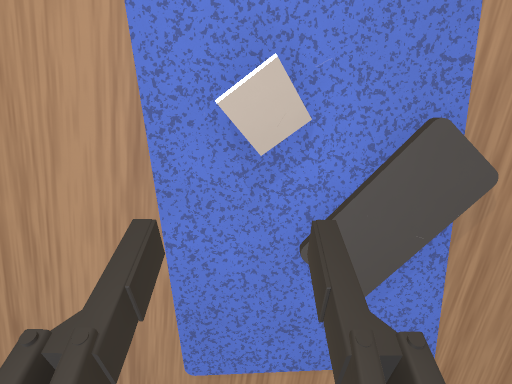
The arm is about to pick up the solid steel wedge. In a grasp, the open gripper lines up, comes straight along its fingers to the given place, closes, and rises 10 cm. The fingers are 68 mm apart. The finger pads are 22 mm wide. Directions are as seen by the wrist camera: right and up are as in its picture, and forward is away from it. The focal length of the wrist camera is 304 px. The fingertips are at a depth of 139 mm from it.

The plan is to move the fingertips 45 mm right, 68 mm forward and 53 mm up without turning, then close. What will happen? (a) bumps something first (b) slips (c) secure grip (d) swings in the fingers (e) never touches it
a

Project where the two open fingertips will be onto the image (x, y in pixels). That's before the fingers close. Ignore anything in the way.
(257, 144) and (357, 145)

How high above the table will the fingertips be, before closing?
9 mm
